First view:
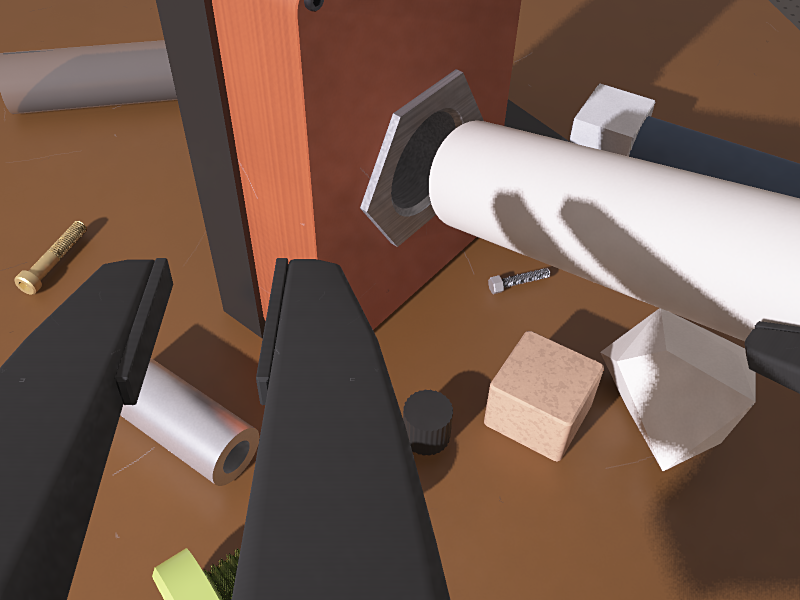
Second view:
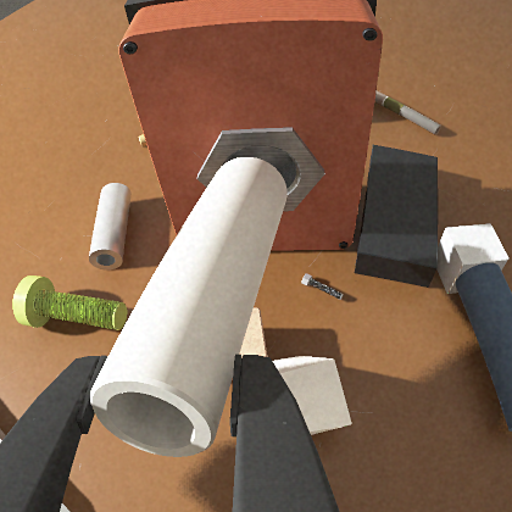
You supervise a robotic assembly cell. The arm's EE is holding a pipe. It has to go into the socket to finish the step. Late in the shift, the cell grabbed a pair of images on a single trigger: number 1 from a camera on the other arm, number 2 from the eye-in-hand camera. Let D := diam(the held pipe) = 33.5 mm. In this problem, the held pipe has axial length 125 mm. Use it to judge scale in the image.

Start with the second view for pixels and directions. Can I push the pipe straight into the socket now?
No. Swing the pipe's tail end 11° to the right and 18° further from the camera, pivoting on its tip. Move the pipe 4.9 mm to the right and 7.8 mm further from the camera. Then guide it straight in.
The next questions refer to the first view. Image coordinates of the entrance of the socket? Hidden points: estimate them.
(428, 163)
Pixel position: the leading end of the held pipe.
(470, 175)
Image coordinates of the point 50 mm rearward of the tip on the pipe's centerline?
(599, 216)
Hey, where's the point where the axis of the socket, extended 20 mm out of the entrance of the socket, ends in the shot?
(478, 189)
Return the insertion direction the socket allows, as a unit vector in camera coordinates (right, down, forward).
[-0.77, -0.48, 0.41]
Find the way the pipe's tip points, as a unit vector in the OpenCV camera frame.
[-0.62, -0.33, 0.71]
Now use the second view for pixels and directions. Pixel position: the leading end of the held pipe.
(249, 191)
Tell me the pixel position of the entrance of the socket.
(260, 175)
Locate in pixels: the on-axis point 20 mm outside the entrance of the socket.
(260, 204)
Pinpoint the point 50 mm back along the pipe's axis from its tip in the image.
(221, 251)
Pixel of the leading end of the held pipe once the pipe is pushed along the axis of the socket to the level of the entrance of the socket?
(250, 163)
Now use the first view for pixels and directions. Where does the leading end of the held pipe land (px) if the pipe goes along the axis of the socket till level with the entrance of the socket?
(421, 149)
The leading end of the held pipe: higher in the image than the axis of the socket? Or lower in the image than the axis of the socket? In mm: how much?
higher, 2.8 mm
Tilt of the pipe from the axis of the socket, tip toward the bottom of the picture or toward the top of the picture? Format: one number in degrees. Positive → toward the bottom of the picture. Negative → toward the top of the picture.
+7
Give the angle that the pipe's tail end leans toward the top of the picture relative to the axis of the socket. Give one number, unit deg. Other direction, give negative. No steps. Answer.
+7
